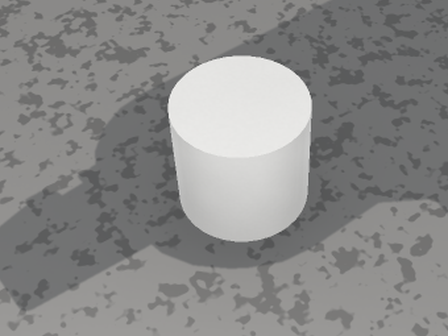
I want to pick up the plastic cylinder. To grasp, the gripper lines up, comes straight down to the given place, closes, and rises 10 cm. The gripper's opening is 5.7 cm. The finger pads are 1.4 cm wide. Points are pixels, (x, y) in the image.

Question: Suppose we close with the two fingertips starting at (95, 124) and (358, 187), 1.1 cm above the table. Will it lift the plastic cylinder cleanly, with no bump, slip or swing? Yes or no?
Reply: Yes
